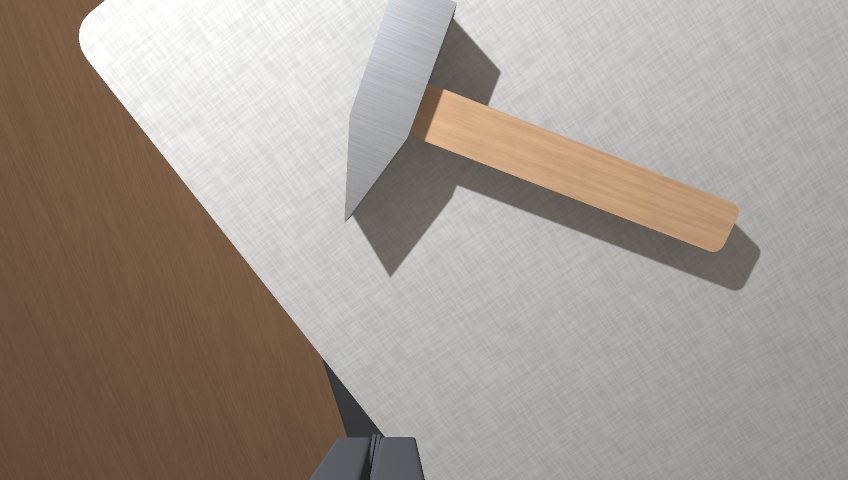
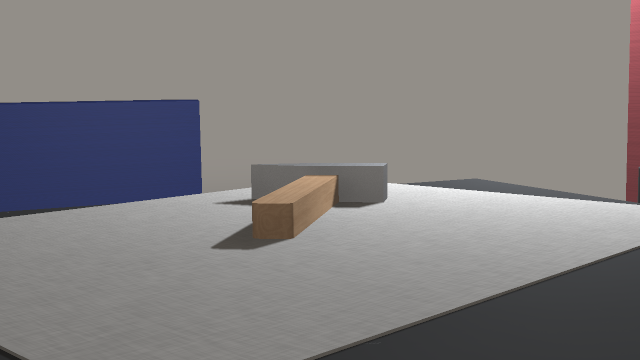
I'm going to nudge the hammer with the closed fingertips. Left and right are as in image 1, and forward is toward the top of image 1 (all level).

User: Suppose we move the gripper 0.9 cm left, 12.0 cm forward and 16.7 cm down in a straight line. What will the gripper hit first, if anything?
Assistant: Nothing
